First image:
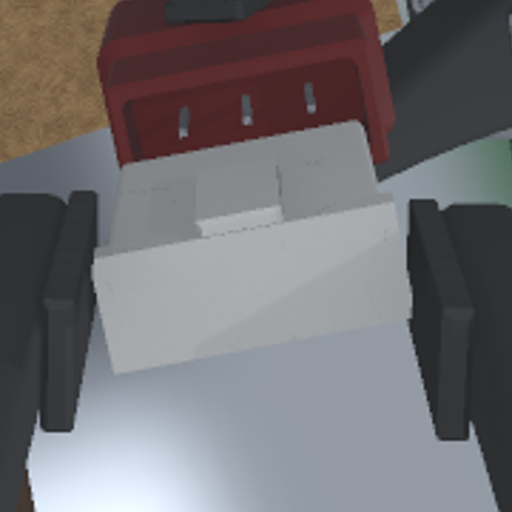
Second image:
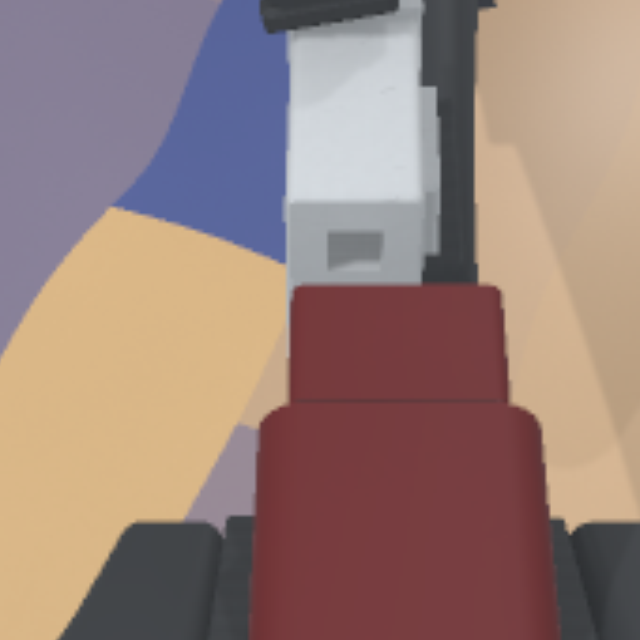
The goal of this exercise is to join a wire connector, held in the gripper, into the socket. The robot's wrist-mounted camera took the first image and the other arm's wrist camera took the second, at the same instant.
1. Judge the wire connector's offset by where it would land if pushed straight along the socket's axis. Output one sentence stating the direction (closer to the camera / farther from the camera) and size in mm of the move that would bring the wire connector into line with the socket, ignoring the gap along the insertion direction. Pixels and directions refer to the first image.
Move it 2.4 mm closer to the camera.
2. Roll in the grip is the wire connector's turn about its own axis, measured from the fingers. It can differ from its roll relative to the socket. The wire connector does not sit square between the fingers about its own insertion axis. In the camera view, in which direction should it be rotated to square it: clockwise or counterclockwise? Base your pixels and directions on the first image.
Clockwise
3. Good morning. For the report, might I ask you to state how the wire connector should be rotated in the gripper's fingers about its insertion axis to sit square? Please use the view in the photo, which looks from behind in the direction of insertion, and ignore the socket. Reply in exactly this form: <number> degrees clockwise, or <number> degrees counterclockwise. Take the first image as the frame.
12.7 degrees clockwise
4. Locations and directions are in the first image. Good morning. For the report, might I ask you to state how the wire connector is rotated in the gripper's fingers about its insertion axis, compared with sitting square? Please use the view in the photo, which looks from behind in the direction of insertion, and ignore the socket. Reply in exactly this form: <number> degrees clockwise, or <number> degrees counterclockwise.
12.7 degrees counterclockwise
